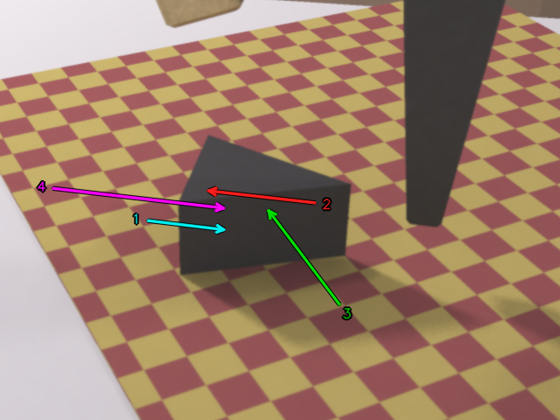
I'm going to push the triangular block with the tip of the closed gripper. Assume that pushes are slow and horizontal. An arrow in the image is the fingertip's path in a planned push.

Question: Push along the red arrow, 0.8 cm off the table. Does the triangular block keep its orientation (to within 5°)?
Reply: No
